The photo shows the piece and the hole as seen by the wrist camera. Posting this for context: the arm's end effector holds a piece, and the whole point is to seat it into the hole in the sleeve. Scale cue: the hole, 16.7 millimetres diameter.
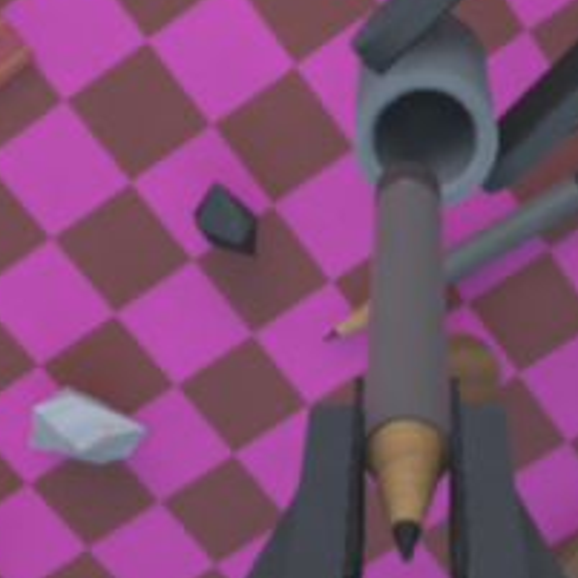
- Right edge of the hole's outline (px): [478, 140]
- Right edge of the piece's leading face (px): [433, 188]
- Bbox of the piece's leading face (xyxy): [382, 165, 433, 213]
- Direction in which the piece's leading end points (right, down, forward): [0.01, -0.51, 0.86]
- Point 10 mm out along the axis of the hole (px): [426, 165]
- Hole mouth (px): [425, 142]
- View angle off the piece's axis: 21.6°

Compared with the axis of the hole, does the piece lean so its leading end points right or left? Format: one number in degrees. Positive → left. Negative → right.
-0.3
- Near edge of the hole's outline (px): [424, 90]

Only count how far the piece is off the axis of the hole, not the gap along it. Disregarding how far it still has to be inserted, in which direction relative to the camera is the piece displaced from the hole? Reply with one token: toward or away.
toward

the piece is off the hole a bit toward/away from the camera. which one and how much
toward, 3 mm
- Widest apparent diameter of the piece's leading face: 52 px
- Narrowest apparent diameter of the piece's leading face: 48 px
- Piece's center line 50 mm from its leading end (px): [407, 350]
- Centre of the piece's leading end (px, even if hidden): [407, 189]
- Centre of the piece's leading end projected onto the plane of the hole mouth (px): [407, 126]
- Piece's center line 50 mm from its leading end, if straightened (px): [409, 350]
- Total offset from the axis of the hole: 4 mm
